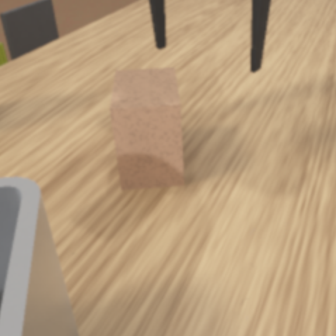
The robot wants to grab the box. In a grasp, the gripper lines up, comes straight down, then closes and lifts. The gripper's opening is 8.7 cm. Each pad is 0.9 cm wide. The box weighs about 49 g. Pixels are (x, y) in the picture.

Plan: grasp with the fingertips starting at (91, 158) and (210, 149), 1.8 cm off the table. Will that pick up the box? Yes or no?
Yes
